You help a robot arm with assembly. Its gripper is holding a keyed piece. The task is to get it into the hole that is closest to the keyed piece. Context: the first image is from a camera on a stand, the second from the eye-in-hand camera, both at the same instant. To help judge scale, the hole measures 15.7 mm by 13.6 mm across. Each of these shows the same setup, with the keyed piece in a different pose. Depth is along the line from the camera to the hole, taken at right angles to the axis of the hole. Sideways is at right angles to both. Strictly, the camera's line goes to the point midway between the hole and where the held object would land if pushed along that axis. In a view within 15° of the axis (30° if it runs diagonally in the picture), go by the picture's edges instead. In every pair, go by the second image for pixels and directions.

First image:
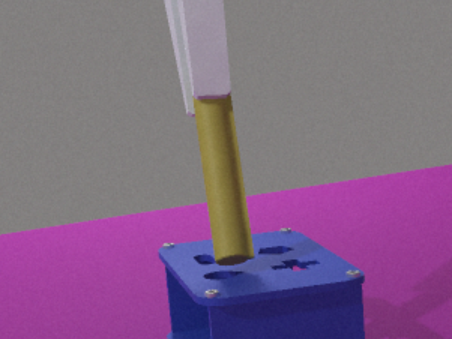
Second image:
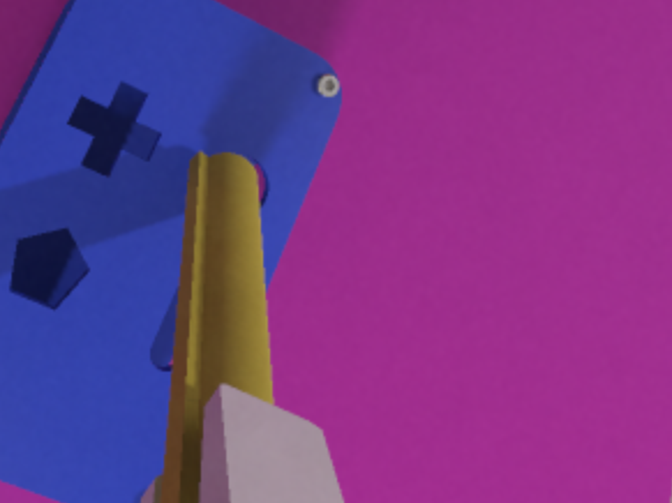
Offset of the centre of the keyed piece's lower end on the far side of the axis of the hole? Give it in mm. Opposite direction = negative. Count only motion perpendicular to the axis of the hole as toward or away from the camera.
-5.0
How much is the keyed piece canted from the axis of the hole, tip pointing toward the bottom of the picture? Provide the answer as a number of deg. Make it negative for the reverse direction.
-29.3
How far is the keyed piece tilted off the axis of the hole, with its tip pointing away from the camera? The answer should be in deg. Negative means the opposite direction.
4.5
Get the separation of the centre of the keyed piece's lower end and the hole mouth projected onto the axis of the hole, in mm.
5.0 mm

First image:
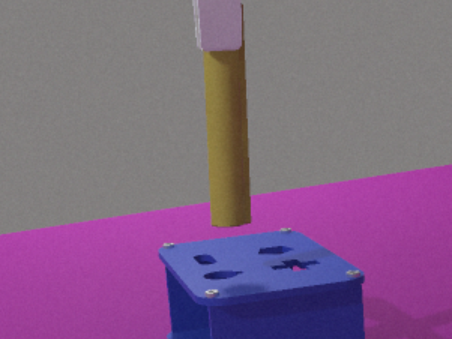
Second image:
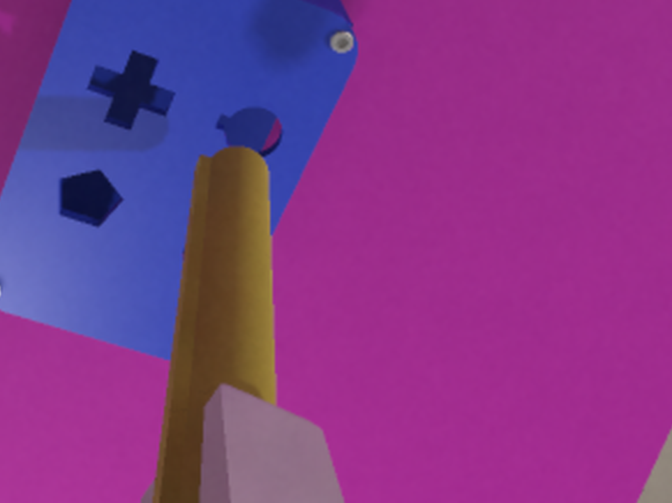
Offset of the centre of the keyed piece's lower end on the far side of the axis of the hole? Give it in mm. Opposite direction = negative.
-1.8
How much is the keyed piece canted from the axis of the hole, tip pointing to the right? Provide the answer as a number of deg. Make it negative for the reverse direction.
3.7
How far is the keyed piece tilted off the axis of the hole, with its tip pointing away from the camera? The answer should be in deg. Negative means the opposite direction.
-0.7
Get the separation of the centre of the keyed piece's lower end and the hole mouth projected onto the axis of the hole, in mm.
19.1 mm
